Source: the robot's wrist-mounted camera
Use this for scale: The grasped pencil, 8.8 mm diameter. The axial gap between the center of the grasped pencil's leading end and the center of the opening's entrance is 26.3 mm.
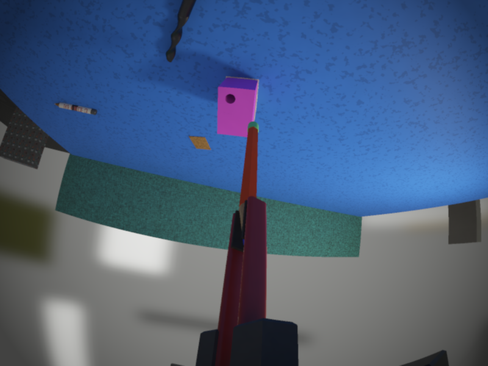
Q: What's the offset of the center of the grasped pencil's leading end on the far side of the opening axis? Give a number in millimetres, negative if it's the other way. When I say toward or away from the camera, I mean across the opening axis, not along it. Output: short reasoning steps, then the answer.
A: Leading end at (253, 125), opening at (230, 98)
Gap along the axis ≈ 26.3 mm
Pushed straight in, it lands at (255, 113)
Its miss has a component of 6.2 px away from the camera
Scale that way ≈ 0.99 px/mm
Offset = 6.2 / 0.99 = 6.3 mm
=> 6.3
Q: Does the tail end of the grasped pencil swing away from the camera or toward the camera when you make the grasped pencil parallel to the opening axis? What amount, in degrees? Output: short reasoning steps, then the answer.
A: If it were straight, the grasped pencil would be seen about 26° from end-on
It's seen about 23° from end-on
Its tail end leans 26 - 23 = 3° toward the camera, so its leading end points away from the camera
=> away, 3°
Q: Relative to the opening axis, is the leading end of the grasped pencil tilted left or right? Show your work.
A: Leading end at (253, 125)
50 mm back along its center line: (251, 157)
If it were straight, that would be at (247, 160)
The difference has a component of 2.8 px right
At about 1.6 px/mm, that's 2.8 / 1.6 = 1.7 mm
Its tail end leans asin(1.7 / 50) = 2° that way, so its leading end points left
=> left
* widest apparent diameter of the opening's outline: 10 px
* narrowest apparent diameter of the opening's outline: 9 px
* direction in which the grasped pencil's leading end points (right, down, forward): [0.07, -0.63, 0.78]
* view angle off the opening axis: 21°
